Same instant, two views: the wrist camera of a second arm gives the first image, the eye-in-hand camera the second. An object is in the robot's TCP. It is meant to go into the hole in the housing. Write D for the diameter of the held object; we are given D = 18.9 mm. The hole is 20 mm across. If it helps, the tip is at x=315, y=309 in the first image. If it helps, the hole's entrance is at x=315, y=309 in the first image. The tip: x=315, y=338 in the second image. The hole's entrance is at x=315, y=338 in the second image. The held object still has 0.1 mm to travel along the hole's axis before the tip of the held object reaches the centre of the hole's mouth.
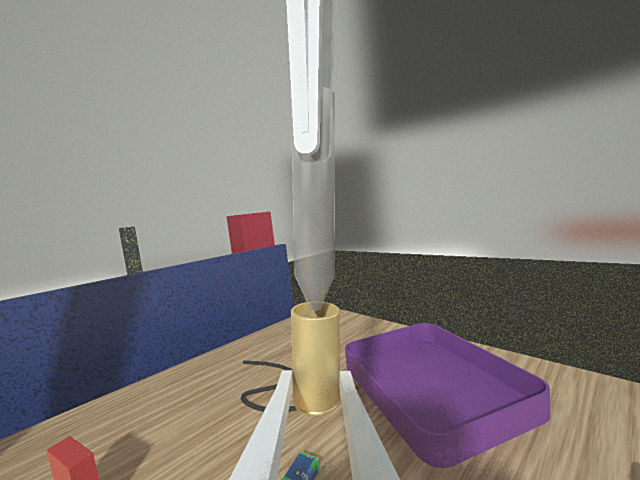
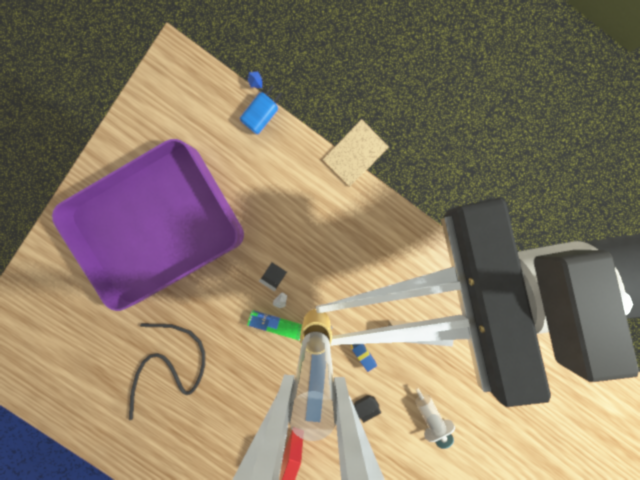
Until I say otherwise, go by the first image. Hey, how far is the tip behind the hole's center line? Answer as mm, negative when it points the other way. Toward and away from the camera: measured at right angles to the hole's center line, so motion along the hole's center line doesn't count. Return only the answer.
0.0
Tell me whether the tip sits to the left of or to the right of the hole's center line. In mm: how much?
0.0 mm
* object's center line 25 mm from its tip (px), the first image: x=314, y=257
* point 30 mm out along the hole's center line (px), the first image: x=314, y=247
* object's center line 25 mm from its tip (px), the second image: x=315, y=350
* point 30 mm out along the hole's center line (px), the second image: x=315, y=353
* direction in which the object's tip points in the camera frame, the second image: [0.00, 0.03, 1.00]
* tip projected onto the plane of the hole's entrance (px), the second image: x=315, y=338
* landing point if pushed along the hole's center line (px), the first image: x=315, y=309
